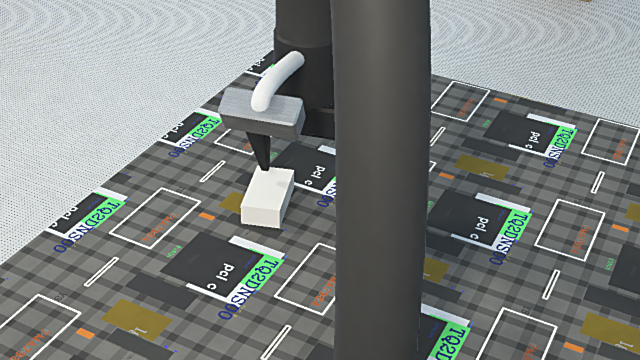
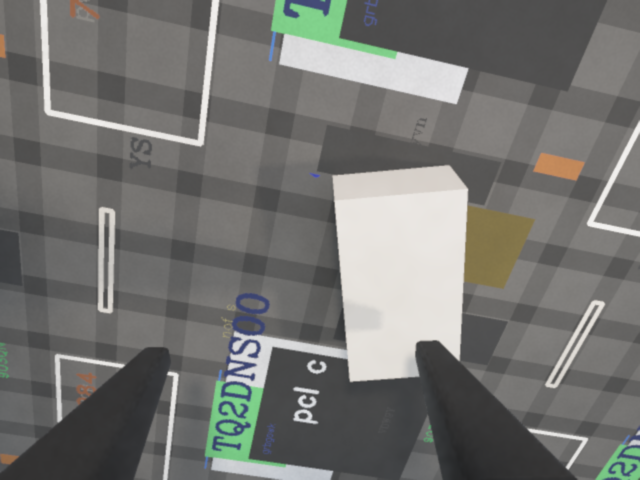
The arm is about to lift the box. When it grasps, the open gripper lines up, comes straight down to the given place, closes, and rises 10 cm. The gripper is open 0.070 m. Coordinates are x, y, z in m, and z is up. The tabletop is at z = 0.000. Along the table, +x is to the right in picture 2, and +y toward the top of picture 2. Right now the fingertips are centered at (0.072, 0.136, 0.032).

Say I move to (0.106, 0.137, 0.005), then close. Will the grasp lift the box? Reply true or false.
true

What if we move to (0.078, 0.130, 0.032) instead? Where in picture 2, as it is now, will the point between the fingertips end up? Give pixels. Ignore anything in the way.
(312, 370)

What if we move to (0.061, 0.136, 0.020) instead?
(256, 327)
